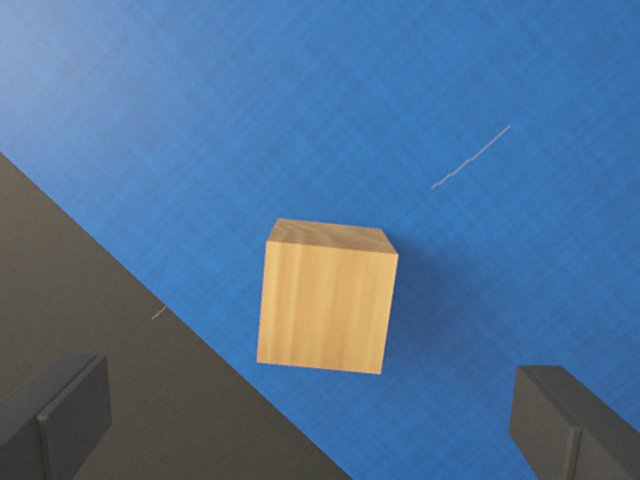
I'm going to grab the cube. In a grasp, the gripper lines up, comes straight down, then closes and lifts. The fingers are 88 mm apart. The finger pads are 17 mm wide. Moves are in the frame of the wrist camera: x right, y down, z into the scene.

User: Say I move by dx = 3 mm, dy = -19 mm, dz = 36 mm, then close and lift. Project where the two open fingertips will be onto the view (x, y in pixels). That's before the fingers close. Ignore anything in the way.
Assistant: (175, 285) and (470, 293)

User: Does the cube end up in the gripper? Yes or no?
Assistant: Yes

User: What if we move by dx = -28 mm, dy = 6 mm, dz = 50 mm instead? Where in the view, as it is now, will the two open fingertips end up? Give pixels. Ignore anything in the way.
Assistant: (92, 358) and (362, 365)

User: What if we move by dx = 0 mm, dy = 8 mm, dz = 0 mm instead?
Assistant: (110, 425) and (511, 433)

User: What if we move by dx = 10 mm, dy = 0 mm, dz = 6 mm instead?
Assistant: (166, 381) and (545, 390)

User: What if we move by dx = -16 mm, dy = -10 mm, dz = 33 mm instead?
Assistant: (108, 318) and (411, 325)
